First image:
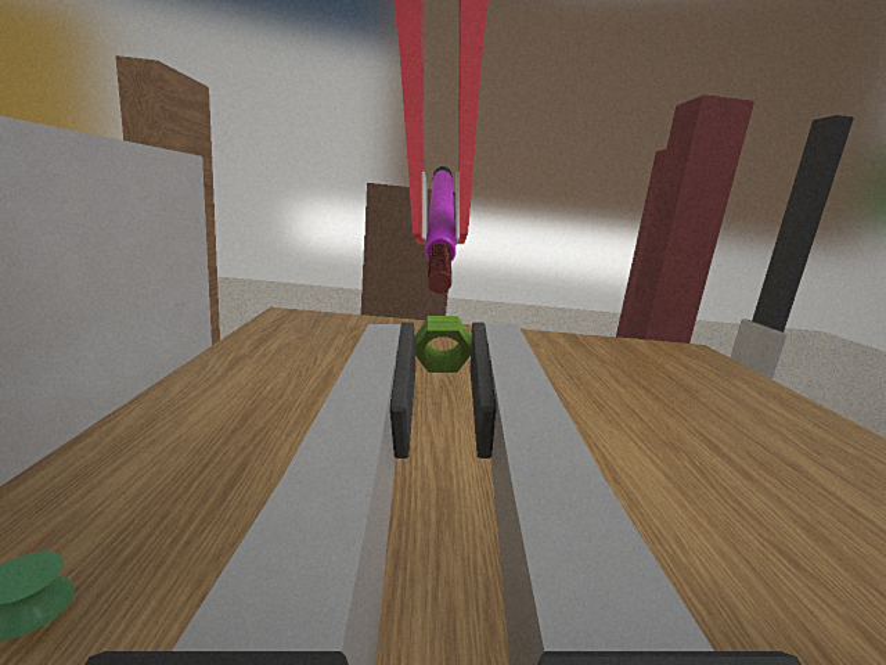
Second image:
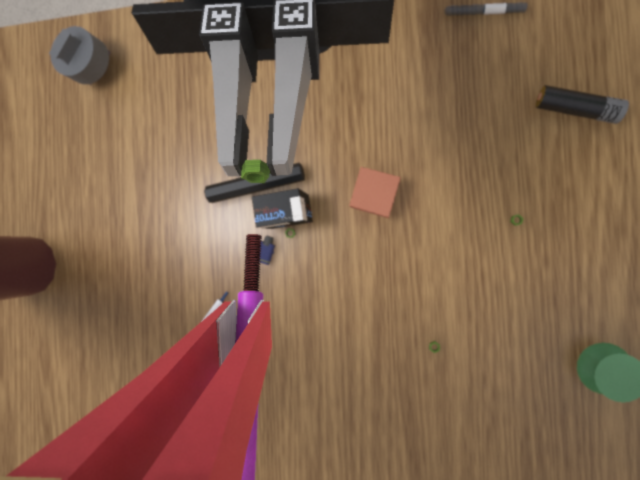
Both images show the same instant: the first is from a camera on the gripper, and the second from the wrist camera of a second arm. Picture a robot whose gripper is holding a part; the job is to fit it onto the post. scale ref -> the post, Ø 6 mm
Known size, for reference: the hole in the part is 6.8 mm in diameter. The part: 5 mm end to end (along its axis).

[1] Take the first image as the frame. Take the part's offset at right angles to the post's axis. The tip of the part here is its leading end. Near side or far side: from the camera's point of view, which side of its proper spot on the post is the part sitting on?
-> Far side
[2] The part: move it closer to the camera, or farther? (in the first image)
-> Closer
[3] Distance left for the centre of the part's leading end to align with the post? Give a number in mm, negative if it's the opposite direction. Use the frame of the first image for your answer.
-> +1
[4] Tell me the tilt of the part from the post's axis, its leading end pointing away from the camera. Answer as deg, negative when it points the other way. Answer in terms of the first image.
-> -4
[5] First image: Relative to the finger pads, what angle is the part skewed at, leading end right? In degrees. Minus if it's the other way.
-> 0
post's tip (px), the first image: [439, 283]
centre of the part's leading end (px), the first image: [442, 336]
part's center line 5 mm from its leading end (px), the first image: [442, 351]
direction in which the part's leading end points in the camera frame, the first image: [0.00, -0.56, 0.83]
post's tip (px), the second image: [254, 235]
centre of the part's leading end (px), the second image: [255, 177]
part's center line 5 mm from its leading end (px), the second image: [256, 166]
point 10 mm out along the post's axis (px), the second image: [255, 209]
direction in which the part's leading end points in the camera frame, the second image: [-0.01, 0.94, -0.33]
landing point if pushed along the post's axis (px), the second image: [251, 236]
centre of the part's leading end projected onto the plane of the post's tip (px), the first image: [443, 285]
